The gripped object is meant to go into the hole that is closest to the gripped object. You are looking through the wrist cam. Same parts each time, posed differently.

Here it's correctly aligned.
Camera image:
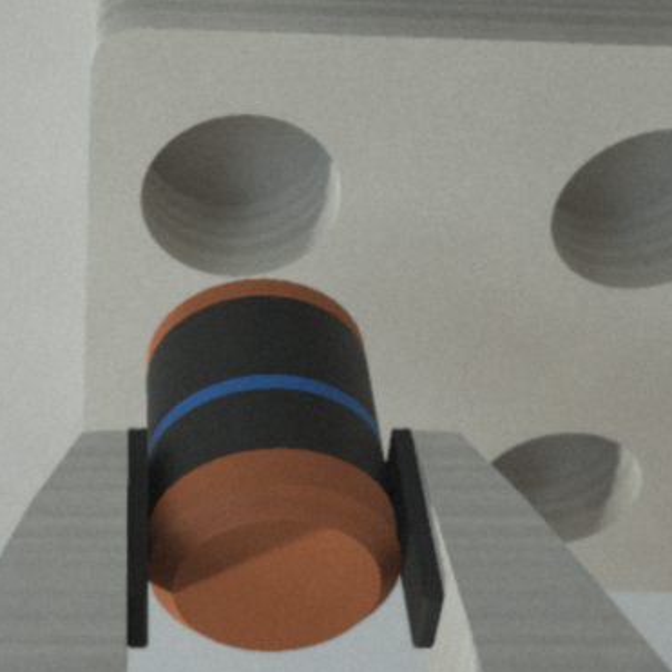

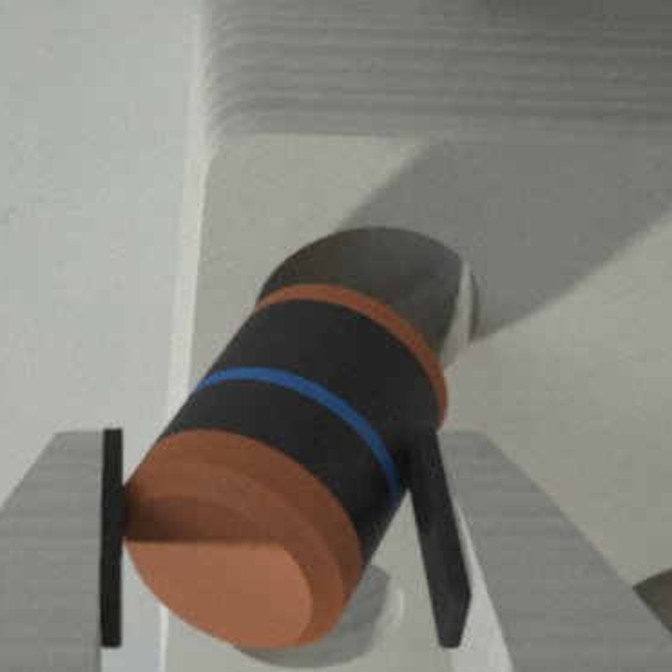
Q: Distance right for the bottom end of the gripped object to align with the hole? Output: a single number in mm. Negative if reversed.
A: 2.4
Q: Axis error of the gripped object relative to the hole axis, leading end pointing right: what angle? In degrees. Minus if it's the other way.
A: 28

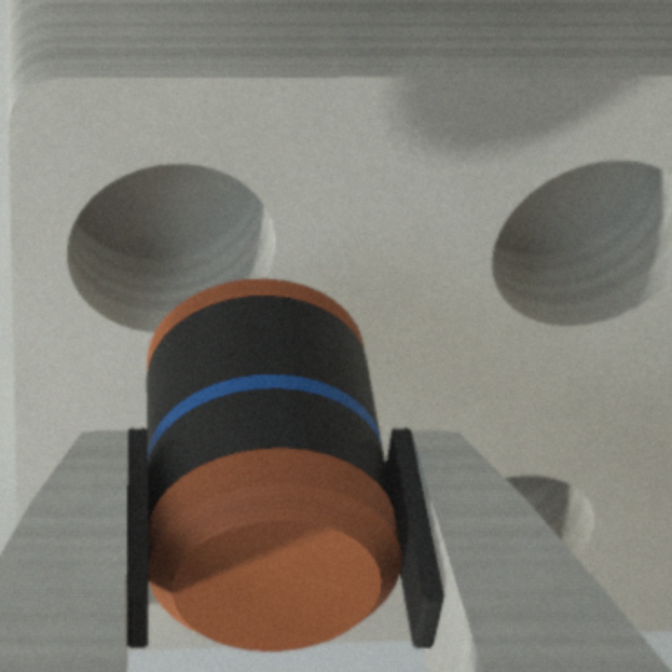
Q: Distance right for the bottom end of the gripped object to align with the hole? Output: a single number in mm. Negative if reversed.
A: -6.6
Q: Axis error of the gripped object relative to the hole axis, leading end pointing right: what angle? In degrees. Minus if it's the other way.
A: 5

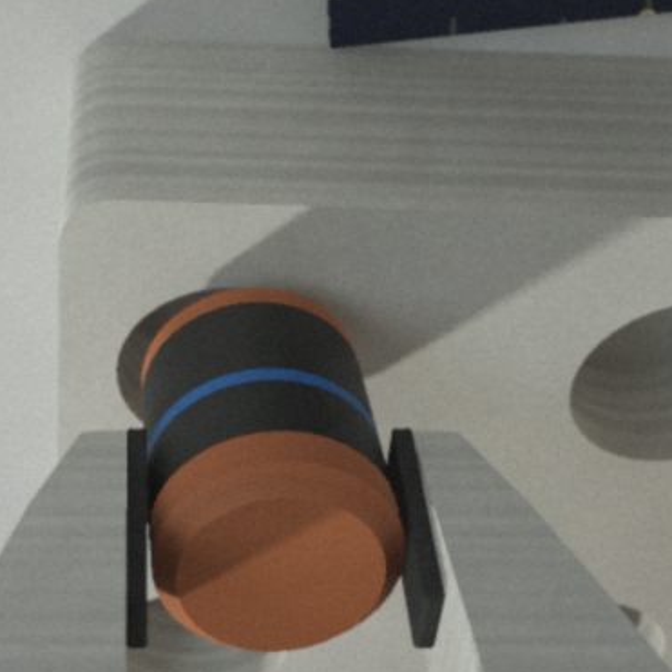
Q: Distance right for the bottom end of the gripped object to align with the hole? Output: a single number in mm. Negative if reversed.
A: -2.2
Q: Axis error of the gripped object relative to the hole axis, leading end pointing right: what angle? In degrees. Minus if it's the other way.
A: -2

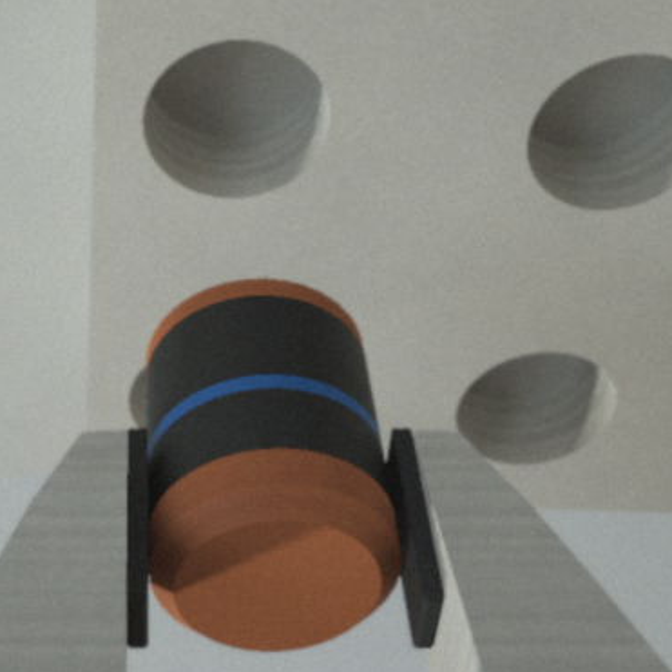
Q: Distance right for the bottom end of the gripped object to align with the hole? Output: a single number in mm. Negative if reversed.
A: 0.4
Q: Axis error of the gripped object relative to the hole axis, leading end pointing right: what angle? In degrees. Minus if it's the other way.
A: 0
